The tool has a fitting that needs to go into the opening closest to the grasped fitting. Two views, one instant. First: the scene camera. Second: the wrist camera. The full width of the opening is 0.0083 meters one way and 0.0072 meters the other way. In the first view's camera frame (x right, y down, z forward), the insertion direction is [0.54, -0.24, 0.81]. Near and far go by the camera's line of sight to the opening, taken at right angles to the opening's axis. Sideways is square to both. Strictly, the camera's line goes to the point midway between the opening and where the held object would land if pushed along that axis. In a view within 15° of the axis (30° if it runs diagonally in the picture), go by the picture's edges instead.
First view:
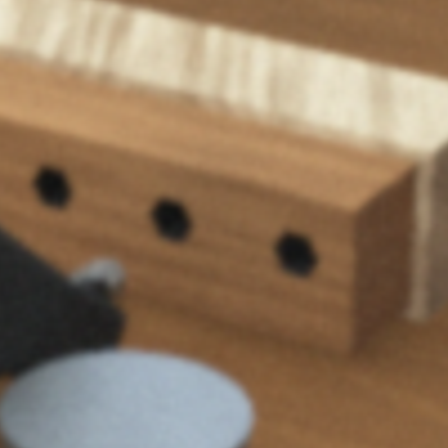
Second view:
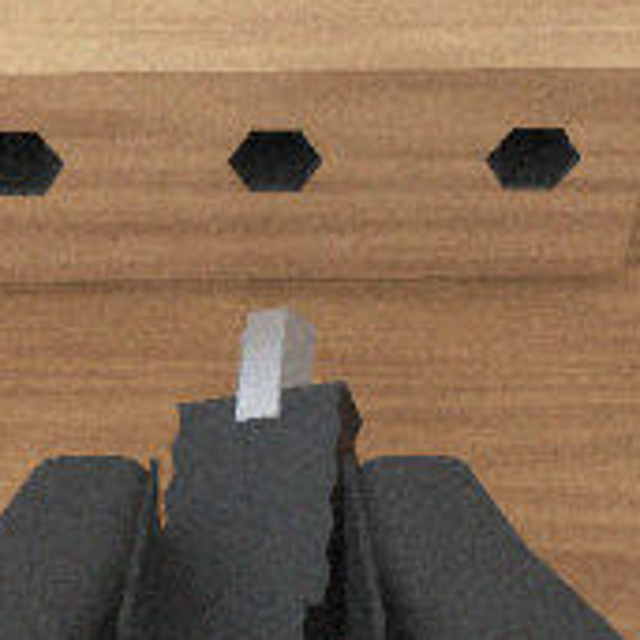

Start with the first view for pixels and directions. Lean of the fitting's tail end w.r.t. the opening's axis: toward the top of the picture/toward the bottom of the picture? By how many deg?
up, 4 degrees
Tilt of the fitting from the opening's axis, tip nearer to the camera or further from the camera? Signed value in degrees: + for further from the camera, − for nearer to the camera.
-4
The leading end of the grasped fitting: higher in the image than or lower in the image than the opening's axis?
lower
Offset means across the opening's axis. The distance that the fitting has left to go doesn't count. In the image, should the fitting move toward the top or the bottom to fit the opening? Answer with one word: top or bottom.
top
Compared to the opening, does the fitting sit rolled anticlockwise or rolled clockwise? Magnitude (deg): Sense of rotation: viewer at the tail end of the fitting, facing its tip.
anticlockwise, 18 degrees
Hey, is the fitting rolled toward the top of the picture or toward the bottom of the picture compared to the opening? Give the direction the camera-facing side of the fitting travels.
up
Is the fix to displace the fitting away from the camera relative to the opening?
No
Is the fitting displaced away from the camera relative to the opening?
Yes
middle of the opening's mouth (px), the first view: (171, 220)
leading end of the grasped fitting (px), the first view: (111, 275)
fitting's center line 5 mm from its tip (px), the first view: (93, 286)
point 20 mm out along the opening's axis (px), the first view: (109, 263)
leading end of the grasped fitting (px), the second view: (278, 331)
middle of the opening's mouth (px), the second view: (275, 161)
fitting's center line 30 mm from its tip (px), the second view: (247, 615)
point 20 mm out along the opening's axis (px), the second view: (280, 318)
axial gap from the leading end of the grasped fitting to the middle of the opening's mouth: 19.1 mm
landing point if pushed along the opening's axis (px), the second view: (273, 183)
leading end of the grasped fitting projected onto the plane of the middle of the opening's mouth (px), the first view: (170, 234)
